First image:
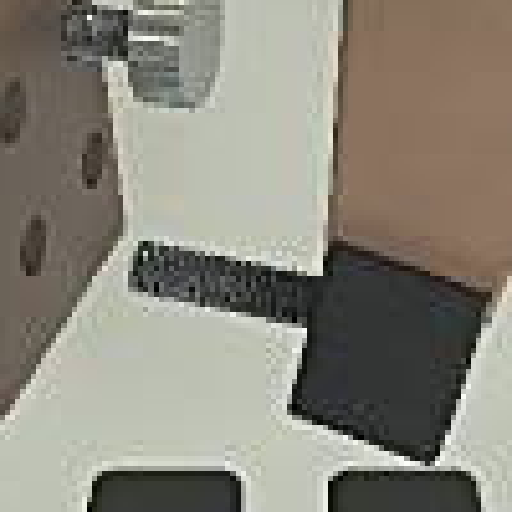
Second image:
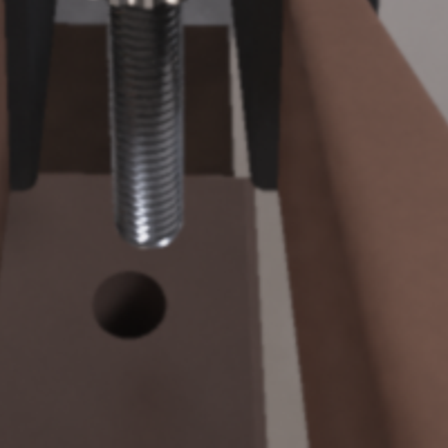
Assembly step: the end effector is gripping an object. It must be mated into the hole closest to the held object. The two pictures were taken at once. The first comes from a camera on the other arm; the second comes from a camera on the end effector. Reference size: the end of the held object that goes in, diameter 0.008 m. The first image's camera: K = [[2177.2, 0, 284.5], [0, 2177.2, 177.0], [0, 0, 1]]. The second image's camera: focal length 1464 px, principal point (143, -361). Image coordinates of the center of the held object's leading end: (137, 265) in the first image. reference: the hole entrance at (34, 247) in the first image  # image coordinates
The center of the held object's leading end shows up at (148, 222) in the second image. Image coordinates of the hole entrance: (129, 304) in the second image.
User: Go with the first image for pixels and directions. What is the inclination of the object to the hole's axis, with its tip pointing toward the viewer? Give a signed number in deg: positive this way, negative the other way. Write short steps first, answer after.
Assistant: If it were straight, the object would be seen about 70° from end-on
It's seen about 73° from end-on
Its tail end leans 73 - 70 = 3° away from the viewer, so its tip points toward the viewer
So: 3

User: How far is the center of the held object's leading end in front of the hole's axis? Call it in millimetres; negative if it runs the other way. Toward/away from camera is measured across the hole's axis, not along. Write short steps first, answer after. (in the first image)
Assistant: The first image: tip at (137, 265), hole at (34, 247)
The second image: tip at (148, 222), hole at (129, 304)
Let g be the gap along the axis, d the offset away from the first image's camera, and s the offset downward in the first image
s ≈ 0.6 mm
In the first image it looks 14.7 mm out along the axis: 0.92 g + 0.39 d = 14.7
In the second image it looks 2.3 mm across the axis (right is positive): -0.75 d + 0.66 s = 2.3
Solving: g = 17.1 mm, d = -2.5 mm
So: 2.5

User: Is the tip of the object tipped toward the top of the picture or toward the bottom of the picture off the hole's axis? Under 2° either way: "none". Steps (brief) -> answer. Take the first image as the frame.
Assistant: Tip at (137, 265)
20 mm back along its center line: (272, 293)
If it were straight, that would be at (272, 283)
The difference has a component of 9.7 px toward the bottom of the picture
At about 7.22 px/mm, that's 9.7 / 7.22 = 1.3 mm
Its tail end leans asin(1.3 / 20) = 4° that way, so its tip points toward the top of the picture
So: Up
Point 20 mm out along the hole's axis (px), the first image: (163, 264)
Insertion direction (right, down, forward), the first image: [-0.95, -0.12, 0.29]
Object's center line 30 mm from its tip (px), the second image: (145, 18)
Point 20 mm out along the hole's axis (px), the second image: (127, 197)
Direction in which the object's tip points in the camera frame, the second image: [0.01, 0.89, 0.45]
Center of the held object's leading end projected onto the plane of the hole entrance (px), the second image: (148, 313)
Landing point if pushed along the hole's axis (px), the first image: (26, 250)

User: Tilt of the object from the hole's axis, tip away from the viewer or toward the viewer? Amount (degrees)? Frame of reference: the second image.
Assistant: Toward, 5°

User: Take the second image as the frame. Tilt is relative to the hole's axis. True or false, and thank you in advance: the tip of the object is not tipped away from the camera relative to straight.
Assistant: True
